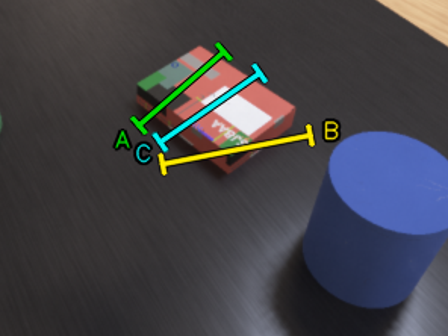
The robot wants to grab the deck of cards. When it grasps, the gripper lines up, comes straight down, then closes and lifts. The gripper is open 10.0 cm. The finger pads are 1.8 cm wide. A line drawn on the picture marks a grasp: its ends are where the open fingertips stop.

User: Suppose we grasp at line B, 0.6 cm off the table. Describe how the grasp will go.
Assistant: It slips out as the fingers close.
